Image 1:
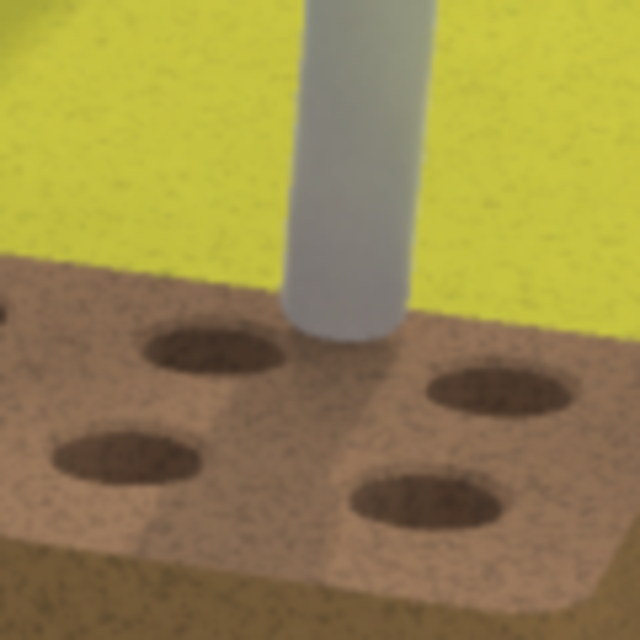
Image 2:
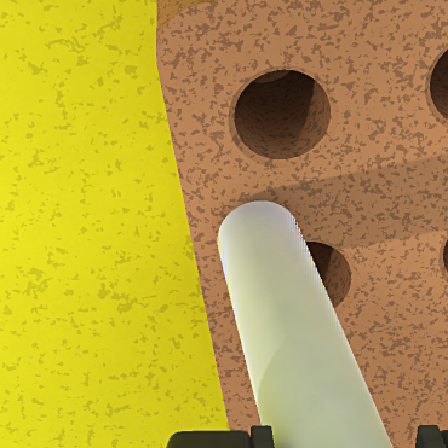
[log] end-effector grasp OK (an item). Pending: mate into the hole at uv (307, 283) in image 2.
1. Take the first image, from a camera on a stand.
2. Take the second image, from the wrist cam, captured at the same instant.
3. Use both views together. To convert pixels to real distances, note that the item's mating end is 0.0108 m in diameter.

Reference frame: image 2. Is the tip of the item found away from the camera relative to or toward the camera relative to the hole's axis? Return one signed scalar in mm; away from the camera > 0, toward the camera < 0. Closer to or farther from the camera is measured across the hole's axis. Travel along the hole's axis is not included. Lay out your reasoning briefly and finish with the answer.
Image 2: tip at (257, 235), hole at (307, 283)
Image 1: tip at (342, 315), hole at (213, 345)
Let g be the gap along the axis, d the offset away from image 2's camera, and s the offset to the right in image 2
s ≈ -5.2 mm
In image 2 it looks -7.6 mm out along the axis: 0.52 g + 0.85 d + 0.03 s = -7.6
In image 1 it looks 2.9 mm out along the axis: 0.93 g + 0.08 d - 0.36 s = 2.9
Solving: g = 2.0 mm, d = -10.0 mm
Answer: -10.0
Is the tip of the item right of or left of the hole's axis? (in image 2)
left
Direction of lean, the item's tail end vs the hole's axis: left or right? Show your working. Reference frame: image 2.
Tip at (257, 235)
30 mm back along its center line: (297, 354)
If it were straight, that would be at (280, 368)
The difference has a component of 19.2 px right
At about 9.51 px/mm, that's 19.2 / 9.51 = 2.0 mm
Its tail end leans asin(2.0 / 30) = 4° that way, so its tip points left
Answer: right
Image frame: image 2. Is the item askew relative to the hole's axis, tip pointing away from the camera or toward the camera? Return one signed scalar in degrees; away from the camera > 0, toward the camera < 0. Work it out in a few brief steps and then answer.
Tip at (257, 235)
30 mm back along its center line: (297, 354)
If it were straight, that would be at (280, 368)
The difference has a component of 10.6 px toward the camera
At about 7.8 px/mm, that's 10.6 / 7.8 = 1.4 mm
Its tail end leans asin(1.4 / 30) = 3° that way, so its tip points away from the camera
Answer: 3
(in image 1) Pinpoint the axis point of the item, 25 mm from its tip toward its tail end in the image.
(368, 34)
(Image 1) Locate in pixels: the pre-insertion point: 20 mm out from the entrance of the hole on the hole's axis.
(223, 115)
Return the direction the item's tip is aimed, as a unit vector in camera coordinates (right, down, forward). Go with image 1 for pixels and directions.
[-0.05, 0.81, 0.58]
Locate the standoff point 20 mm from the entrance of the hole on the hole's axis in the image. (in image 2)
(327, 368)
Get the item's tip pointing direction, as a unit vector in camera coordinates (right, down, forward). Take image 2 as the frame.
[-0.05, -0.40, 0.92]
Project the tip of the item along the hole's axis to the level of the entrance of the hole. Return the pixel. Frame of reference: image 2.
(256, 228)
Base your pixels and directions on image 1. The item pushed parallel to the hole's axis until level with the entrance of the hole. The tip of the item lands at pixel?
(341, 338)
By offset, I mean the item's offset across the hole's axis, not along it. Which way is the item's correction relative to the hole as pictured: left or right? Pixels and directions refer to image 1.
Left
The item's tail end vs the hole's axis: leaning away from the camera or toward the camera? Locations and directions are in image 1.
toward
